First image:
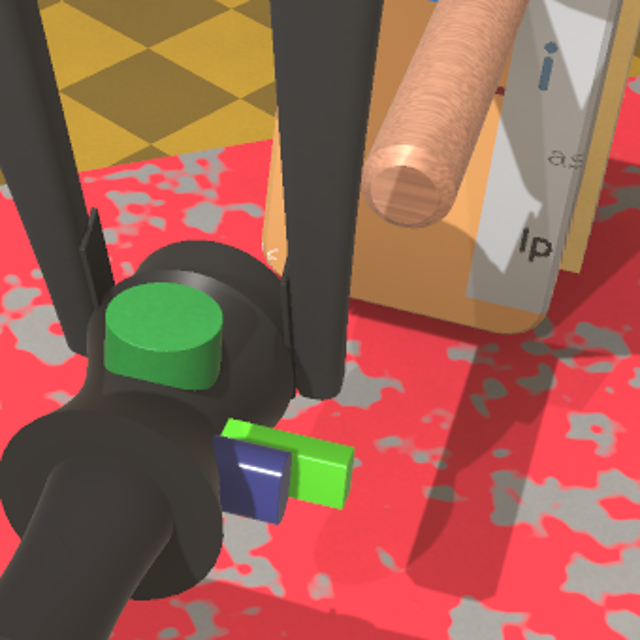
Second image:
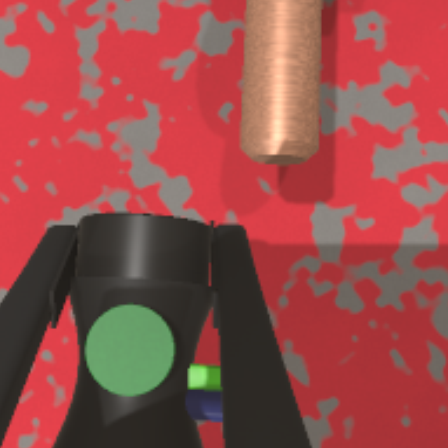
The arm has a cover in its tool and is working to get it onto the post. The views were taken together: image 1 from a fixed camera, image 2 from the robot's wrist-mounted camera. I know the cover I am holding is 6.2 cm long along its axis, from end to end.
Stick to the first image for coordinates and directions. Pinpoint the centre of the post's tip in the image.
[404, 194]
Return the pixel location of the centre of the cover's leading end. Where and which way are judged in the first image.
[213, 315]
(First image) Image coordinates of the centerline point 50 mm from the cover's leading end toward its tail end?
[57, 602]
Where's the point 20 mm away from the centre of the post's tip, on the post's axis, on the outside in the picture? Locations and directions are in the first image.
[362, 296]
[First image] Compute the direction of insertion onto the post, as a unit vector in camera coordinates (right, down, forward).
[0.31, -0.56, 0.77]
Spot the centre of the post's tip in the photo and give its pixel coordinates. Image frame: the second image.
[278, 159]
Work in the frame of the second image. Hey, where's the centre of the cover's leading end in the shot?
[146, 223]
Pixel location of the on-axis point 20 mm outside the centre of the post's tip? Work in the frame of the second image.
[273, 306]
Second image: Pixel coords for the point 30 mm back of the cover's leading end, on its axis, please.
[131, 423]
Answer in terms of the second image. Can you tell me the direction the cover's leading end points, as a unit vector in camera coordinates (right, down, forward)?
[0.07, -0.97, 0.23]
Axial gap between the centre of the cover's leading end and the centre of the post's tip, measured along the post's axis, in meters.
0.0080 m
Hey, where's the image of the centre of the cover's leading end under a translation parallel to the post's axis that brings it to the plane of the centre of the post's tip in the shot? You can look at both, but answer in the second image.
[149, 172]
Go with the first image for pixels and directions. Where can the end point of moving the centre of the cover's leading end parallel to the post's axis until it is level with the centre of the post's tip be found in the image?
[233, 276]
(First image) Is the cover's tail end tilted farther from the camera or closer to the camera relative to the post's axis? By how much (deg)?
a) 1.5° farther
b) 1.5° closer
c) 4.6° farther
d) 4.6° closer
b
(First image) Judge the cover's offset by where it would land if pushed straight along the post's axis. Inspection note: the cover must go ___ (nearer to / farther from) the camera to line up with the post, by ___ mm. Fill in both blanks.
Nearer to, 20.6 mm
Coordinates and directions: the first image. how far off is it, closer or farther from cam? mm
farther, 20.6 mm
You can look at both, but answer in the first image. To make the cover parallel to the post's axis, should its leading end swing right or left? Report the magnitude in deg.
Left, 1.0°
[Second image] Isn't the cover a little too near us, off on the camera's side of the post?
No
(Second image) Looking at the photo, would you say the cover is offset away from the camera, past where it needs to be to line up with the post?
Yes
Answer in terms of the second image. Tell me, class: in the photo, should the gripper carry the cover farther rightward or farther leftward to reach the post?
It should carry it farther rightward.
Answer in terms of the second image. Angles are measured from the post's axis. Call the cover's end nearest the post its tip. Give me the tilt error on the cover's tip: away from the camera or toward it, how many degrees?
Away from the camera, 1.7°
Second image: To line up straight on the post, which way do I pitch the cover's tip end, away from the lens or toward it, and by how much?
Toward the lens, 1.7°
